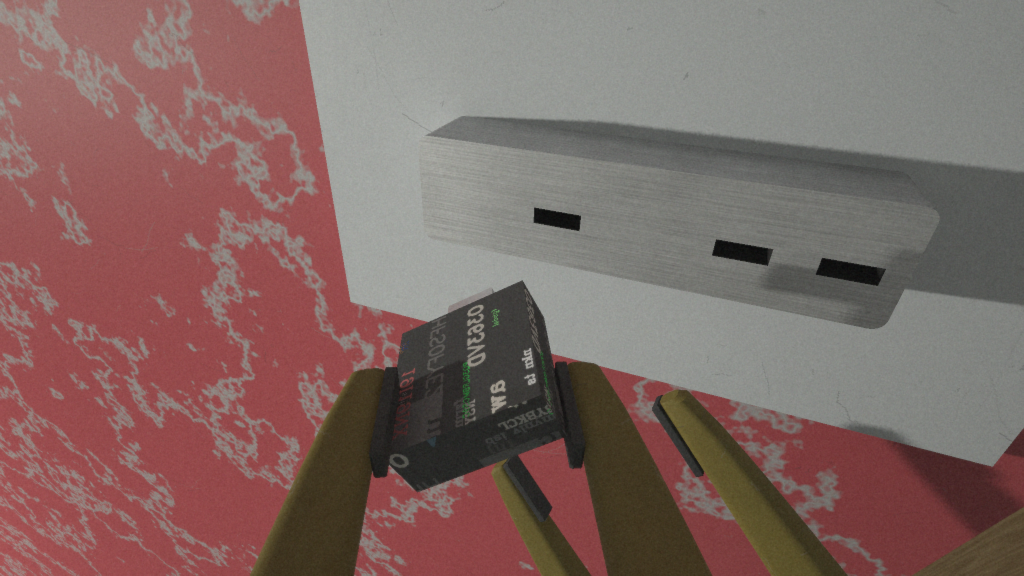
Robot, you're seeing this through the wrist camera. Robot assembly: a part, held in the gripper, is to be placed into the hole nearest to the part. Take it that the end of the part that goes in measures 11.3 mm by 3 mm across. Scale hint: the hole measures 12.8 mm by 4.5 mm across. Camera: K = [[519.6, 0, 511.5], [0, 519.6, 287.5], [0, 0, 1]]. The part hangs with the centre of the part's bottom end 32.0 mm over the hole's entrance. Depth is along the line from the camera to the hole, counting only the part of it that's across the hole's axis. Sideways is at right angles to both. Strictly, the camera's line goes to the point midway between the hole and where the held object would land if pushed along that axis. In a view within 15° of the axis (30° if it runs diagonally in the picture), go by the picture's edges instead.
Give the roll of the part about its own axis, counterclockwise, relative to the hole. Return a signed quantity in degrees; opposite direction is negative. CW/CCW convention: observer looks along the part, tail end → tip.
27
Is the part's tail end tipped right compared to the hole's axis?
Yes
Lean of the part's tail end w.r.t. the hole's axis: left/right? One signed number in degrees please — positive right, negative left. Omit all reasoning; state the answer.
22
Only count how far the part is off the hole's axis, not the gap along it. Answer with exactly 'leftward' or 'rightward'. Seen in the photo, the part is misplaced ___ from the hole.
leftward
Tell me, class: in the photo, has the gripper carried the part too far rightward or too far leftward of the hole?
It has carried it too far leftward.
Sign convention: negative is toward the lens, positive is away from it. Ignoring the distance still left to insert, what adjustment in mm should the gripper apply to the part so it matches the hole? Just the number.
-12.7
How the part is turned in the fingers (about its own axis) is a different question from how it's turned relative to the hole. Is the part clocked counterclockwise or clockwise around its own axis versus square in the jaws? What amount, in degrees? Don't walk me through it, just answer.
Counterclockwise, 27 deg
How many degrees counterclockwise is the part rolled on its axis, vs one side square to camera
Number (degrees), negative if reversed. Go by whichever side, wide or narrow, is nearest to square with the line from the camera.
28
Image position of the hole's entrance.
(556, 219)
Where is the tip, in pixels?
(472, 300)
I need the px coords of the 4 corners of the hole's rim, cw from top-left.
(534, 207), (581, 215), (579, 231), (533, 222)
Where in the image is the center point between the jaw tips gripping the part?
(477, 374)
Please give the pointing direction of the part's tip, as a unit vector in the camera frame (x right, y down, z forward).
[-0.07, -0.56, 0.83]
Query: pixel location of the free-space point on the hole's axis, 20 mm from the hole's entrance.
(532, 252)
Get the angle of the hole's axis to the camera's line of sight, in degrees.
29 deg
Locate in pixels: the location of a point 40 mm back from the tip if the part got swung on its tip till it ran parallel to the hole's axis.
(375, 422)
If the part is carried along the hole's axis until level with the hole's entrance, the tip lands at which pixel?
(520, 241)
